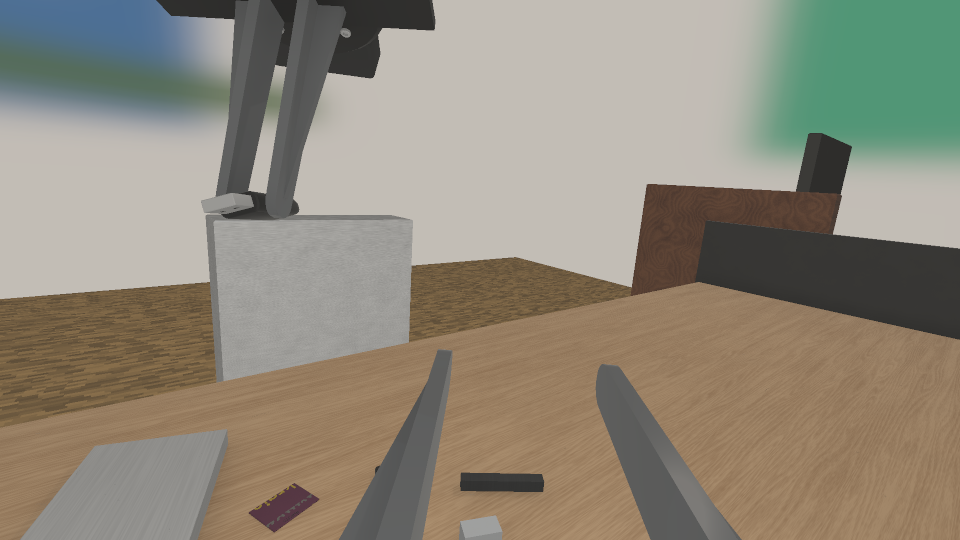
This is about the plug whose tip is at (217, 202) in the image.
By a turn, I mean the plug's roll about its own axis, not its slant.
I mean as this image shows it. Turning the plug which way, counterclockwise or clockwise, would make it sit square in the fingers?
Clockwise

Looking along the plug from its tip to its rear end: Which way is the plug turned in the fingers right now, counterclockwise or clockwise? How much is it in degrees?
Counterclockwise, 18°

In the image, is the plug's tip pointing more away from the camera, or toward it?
Toward

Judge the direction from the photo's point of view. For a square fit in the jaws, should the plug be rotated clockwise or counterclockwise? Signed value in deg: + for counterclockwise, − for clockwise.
-18
